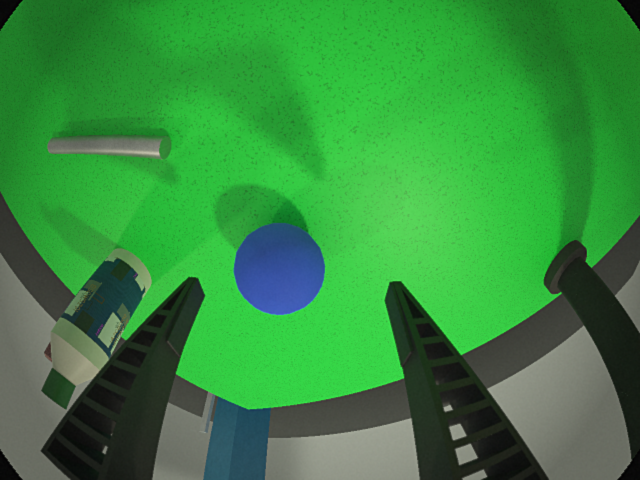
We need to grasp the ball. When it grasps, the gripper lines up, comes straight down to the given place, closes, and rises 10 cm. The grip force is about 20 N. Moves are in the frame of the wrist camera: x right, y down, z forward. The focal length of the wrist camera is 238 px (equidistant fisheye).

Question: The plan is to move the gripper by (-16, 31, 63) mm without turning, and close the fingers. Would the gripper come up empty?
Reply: Yes.
